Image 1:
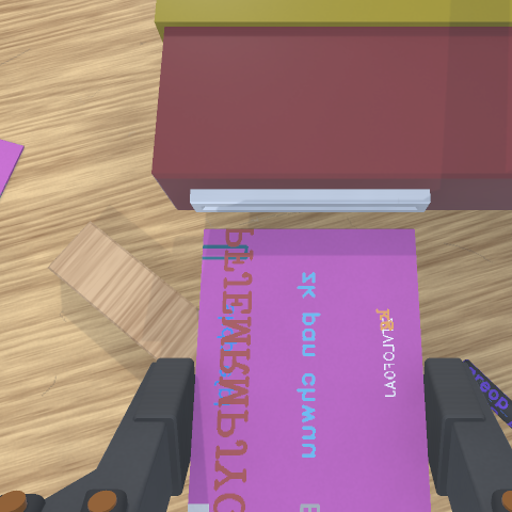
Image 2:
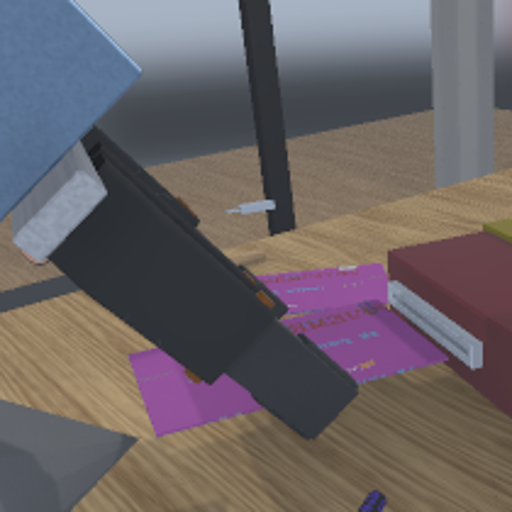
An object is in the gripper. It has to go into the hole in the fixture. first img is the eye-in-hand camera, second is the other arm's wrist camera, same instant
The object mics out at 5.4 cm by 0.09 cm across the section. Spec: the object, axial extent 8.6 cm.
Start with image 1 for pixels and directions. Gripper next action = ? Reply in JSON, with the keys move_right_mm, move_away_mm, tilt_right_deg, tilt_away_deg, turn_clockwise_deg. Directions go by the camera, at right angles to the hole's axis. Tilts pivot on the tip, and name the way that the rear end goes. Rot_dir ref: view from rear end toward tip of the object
{"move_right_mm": 0.2, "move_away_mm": -0.4, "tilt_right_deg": 0, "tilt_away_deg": 0, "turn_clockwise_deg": 0}
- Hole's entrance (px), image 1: (310, 208)
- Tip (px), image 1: (309, 229)
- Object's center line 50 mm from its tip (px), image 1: (309, 439)
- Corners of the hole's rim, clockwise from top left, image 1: (204, 206), (415, 206), (414, 209), (206, 209)
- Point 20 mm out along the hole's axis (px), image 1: (310, 285)
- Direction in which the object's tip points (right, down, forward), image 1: [0.00, -0.95, 0.32]
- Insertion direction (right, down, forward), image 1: [0.00, -0.95, 0.32]
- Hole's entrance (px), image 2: (425, 322)
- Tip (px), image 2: (409, 326)
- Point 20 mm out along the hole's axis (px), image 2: (369, 335)
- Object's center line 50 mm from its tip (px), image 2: (261, 362)
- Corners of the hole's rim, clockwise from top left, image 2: (391, 293), (465, 350), (466, 356), (391, 298)
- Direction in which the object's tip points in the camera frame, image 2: [0.90, -0.23, 0.36]
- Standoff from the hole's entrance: 5.5 mm
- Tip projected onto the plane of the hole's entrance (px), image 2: (425, 323)
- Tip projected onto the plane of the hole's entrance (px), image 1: (309, 208)
